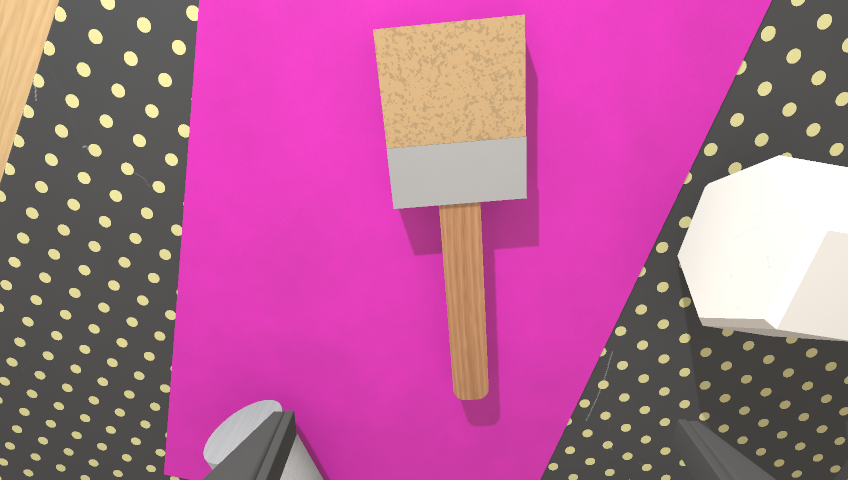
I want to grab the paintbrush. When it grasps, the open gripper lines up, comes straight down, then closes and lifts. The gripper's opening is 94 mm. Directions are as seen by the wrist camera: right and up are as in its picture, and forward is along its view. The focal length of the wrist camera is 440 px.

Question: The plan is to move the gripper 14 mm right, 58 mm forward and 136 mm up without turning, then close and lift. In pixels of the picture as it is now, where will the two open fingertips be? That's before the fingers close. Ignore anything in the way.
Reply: (377, 2) and (623, 7)

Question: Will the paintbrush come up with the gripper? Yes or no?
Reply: No

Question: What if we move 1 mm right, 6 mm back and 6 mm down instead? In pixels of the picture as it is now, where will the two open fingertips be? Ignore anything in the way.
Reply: (292, 460) and (693, 469)

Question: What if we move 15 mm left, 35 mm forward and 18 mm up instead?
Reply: (280, 323) and (566, 329)

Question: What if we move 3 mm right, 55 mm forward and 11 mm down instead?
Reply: (347, 391) and (599, 397)

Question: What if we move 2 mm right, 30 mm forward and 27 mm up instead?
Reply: (329, 296) and (625, 303)
